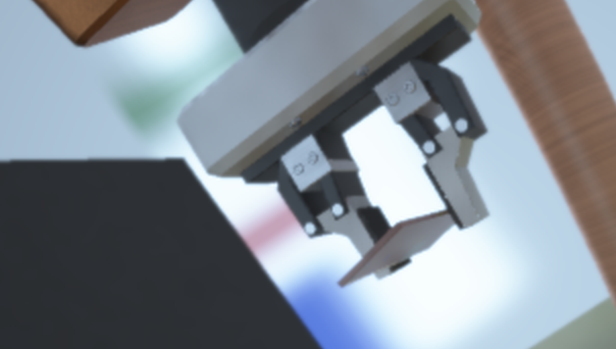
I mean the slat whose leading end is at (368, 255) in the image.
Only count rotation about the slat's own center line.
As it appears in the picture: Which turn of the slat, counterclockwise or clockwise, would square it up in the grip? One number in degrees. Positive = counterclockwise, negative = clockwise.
-11

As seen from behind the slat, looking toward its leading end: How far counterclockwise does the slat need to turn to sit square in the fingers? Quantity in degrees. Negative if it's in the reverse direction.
+11

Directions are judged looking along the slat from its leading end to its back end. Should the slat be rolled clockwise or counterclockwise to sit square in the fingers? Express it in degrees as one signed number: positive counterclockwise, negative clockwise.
-11
